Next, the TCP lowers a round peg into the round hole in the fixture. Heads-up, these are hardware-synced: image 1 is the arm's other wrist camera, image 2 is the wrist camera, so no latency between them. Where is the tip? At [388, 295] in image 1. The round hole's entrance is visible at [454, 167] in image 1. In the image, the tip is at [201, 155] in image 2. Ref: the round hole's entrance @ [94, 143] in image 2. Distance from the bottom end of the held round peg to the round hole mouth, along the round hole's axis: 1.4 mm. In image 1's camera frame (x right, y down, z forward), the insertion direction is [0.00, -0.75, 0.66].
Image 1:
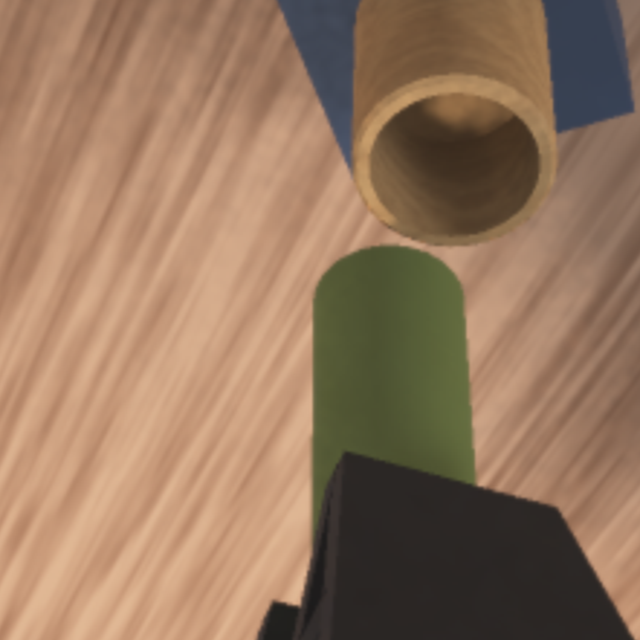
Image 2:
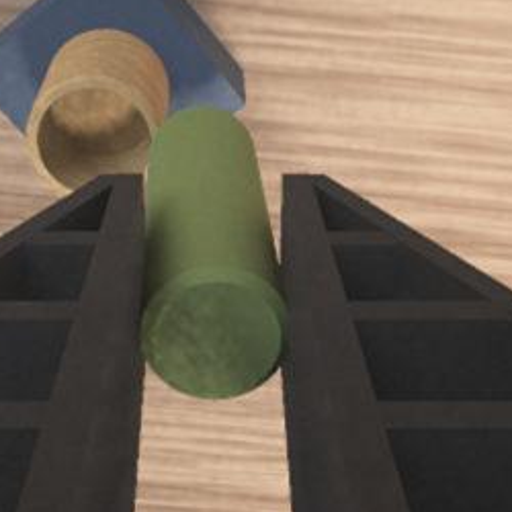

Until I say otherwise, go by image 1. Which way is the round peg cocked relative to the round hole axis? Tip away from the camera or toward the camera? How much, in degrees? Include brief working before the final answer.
If it were straight, the round peg would be seen about 39° from end-on
It's seen about 42° from end-on
Its tail end leans 42 - 39 = 3° away from the camera, so its tip points toward the camera
=> toward, 3°
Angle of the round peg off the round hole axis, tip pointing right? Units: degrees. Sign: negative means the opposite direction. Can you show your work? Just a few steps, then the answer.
Tip at [388, 295]
10 mm back along its center line: [391, 389]
If it were straight, that would be at [387, 384]
The difference has a component of 3.3 px right
At about 13.94 px/mm, that's 3.3 / 13.94 = 0.2 mm
Its tail end leans asin(0.2 / 10) = 1° that way, so its tip points left
=> -1
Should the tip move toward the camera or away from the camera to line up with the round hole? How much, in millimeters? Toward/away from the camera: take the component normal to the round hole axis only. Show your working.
Image 1: tip at [388, 295], round hole at [454, 167]
Image 2: tip at [201, 155], round hole at [94, 143]
Let g be the gap along the axis, d the offset away from image 1's camera, and s the offset to the right in image 1
s ≈ -4.9 mm
In image 1 it looks 9.2 mm out along the axis: 0.58 g + 0.81 d + 0.02 s = 9.2
In image 2 it looks -1.7 mm out along the axis: 0.36 g - 0.56 d - 0.74 s = -1.7
Solving: g = 1.4 mm, d = 10.4 mm
=> toward, 10.4 mm
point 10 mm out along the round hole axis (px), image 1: [457, 254]
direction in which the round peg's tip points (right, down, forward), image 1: [-0.02, -0.78, 0.63]
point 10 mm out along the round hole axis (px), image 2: [85, 179]
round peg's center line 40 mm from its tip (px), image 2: [215, 330]
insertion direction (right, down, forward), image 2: [0.00, -0.48, 0.88]
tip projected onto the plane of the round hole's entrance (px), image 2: [202, 150]
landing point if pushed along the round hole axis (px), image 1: [388, 283]
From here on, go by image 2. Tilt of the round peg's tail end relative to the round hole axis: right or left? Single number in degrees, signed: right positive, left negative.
2
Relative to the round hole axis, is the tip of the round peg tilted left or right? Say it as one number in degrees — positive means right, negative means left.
-2
